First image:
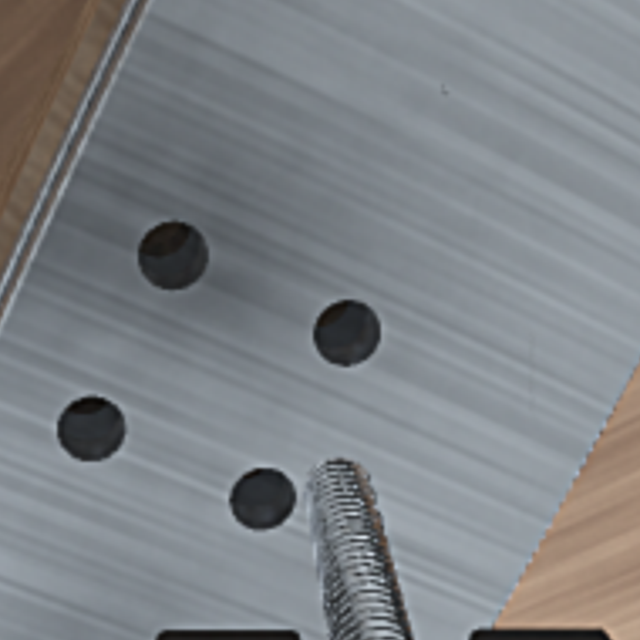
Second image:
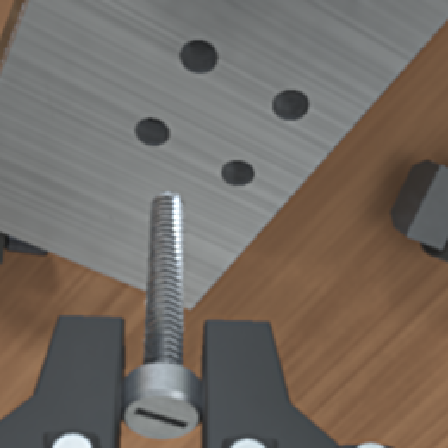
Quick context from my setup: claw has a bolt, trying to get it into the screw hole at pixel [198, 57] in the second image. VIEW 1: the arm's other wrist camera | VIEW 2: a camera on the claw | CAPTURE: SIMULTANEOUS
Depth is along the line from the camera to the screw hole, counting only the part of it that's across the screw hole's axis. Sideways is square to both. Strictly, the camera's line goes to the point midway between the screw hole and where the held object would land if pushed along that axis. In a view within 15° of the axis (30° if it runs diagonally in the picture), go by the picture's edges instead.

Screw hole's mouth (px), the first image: (263, 499)
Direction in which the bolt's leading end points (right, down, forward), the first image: [-0.02, -0.47, 0.88]
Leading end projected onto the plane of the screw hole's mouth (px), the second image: (184, 106)
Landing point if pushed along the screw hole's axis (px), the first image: (287, 397)
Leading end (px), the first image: (337, 486)
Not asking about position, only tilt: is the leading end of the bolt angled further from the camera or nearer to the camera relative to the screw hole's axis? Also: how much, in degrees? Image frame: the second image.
Further, 5 degrees
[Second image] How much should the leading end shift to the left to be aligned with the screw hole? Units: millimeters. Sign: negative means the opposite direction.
-1.2
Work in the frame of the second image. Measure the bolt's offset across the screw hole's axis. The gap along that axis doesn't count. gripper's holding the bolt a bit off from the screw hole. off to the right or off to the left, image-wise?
to the left
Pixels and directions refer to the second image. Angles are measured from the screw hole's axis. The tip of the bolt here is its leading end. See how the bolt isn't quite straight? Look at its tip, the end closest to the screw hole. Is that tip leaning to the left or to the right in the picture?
Left
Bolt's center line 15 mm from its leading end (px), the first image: (356, 570)
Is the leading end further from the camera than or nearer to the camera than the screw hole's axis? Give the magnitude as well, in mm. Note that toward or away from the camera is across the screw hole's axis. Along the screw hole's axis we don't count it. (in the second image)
Further, 10.9 mm
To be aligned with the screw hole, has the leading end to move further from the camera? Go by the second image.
No
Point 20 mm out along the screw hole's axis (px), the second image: (186, 133)
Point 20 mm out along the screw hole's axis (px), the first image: (297, 578)
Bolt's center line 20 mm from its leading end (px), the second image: (165, 289)
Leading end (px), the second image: (167, 204)
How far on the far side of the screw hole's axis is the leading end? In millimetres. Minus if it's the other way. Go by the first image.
-8.7
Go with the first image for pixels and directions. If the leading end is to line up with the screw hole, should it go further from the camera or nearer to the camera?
Further
